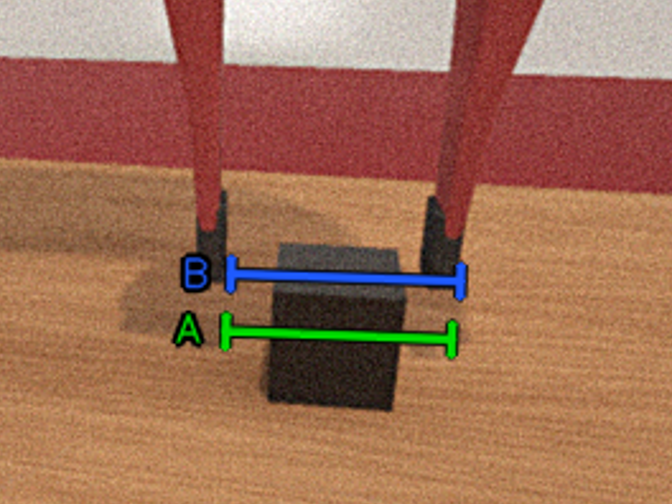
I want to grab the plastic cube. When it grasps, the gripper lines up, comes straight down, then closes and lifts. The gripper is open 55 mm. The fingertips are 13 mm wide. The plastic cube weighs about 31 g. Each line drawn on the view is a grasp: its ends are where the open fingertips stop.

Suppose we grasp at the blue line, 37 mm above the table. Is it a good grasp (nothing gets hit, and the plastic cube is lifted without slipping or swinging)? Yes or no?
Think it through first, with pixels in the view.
Open fingertips: [231, 273] and [460, 281]
Way in: clear.
Between the pads: nothing. They close 4 mm short of it.
Answer: No
